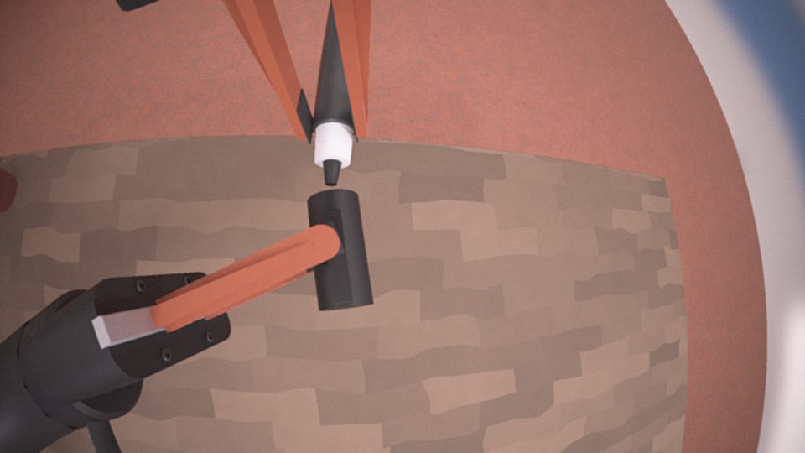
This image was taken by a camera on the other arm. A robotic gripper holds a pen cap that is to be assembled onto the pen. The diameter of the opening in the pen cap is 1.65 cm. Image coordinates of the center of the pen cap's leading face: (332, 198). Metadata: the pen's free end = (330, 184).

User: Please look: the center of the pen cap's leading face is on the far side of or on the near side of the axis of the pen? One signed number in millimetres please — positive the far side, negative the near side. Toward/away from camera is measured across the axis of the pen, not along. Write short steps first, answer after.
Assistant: Leading end at (332, 198), pen at (330, 184)
Gap along the axis ≈ 5.0 mm
Pushed straight on, it lands at (333, 186)
Its miss has a component of 1.2 px to the far side
Scale that way ≈ 0.81 px/mm
Offset = 1.2 / 0.81 = 1.5 mm
=> 1.5
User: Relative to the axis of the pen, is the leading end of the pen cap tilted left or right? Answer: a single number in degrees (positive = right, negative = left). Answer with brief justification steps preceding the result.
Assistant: Leading end at (332, 198)
30 mm back along its center line: (342, 278)
If it were straight, that would be at (330, 279)
The difference has a component of 12.1 px right
At about 2.78 px/mm, that's 12.1 / 2.78 = 4.4 mm
Its tail end leans asin(4.4 / 30) = 8° that way, so its leading end points left
=> -8
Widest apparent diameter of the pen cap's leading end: 52 px
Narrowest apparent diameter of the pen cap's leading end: 18 px
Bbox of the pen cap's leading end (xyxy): [307, 188, 358, 207]
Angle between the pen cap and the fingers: 76°
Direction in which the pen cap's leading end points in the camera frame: [-0.16, -0.96, 0.23]
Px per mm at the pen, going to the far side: 0.8
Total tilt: 10°
